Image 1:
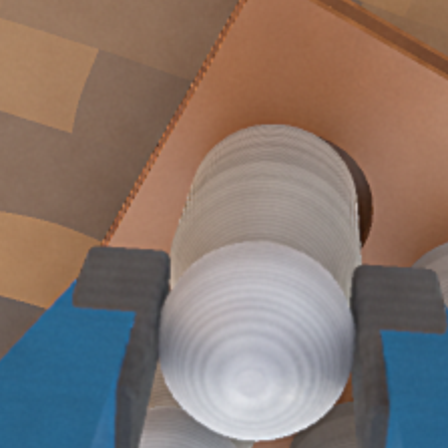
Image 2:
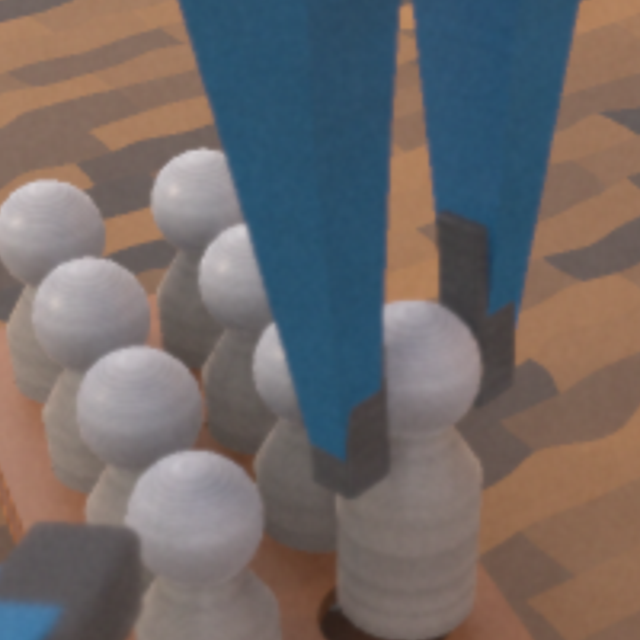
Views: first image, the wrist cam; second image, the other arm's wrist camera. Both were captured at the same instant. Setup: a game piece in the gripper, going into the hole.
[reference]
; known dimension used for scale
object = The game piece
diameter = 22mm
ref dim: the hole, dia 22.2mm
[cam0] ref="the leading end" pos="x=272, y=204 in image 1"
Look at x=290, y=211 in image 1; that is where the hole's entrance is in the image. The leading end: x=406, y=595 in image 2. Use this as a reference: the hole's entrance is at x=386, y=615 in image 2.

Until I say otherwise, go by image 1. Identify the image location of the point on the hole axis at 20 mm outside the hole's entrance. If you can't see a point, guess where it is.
x=288, y=267
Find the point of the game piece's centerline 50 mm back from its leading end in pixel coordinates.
x=252, y=367
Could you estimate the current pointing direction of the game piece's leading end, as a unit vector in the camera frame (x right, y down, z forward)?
[0.10, -0.34, 0.94]
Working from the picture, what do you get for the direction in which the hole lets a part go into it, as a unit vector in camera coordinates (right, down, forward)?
[0.09, -0.37, 0.93]
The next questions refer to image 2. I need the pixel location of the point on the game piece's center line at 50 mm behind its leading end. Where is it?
x=413, y=333
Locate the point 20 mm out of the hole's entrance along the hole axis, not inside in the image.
x=383, y=519
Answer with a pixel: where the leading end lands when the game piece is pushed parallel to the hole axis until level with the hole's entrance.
x=406, y=613
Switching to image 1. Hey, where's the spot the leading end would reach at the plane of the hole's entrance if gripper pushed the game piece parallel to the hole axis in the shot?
x=273, y=194
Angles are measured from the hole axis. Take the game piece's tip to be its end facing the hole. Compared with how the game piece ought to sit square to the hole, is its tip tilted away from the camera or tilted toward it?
Away from the camera
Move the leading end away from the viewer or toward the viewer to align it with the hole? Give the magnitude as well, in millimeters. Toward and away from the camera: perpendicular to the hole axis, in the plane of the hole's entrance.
Away, 2.3 mm
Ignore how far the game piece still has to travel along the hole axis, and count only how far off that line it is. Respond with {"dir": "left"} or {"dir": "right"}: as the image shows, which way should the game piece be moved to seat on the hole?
{"dir": "right"}
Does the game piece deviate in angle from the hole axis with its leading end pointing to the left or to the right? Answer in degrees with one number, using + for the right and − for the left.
+1
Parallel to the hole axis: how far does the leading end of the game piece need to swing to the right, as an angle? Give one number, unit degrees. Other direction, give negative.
-1
